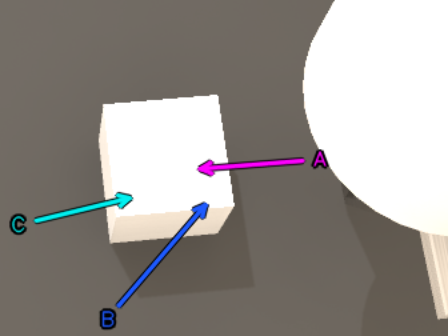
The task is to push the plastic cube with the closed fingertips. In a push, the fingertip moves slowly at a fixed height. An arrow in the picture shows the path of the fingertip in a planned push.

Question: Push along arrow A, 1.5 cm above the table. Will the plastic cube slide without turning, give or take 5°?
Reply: Yes.
